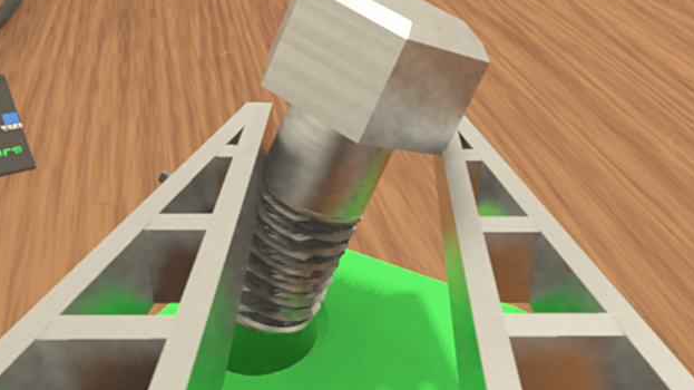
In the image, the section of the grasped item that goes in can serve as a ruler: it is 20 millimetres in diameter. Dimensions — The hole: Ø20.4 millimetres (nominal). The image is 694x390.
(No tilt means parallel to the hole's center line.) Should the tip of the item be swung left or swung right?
It should be swung right.
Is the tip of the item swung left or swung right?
It's swung left.
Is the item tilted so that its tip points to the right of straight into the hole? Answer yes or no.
no
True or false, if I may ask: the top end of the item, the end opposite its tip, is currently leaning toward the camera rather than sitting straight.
False
